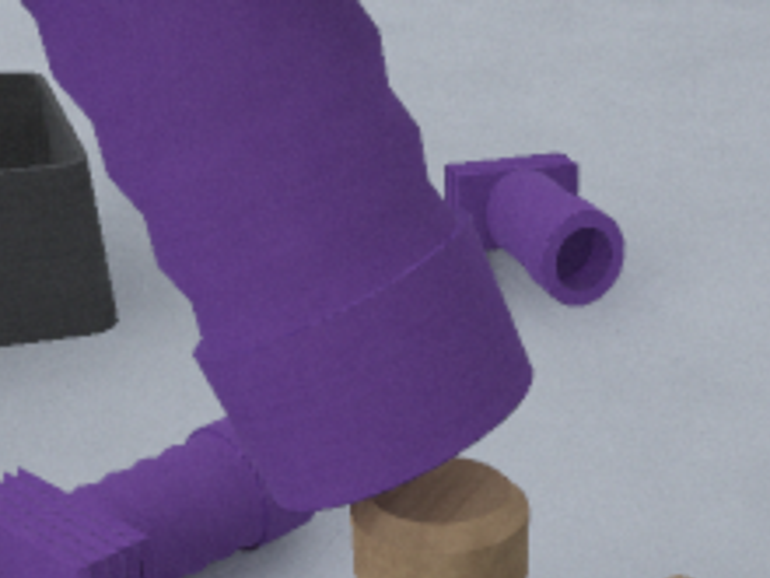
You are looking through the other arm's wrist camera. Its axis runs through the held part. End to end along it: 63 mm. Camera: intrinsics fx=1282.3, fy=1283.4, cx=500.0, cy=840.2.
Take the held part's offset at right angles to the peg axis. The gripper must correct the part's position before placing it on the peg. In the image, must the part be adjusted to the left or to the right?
To the right

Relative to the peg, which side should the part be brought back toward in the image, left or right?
Right

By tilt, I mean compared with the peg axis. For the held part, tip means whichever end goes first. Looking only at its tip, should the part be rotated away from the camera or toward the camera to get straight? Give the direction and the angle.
Away from the camera, 7.4°

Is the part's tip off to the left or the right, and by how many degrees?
The right, 23.8°

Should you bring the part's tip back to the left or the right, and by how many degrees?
The left, 23.8°

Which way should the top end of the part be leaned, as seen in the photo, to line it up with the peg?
Right
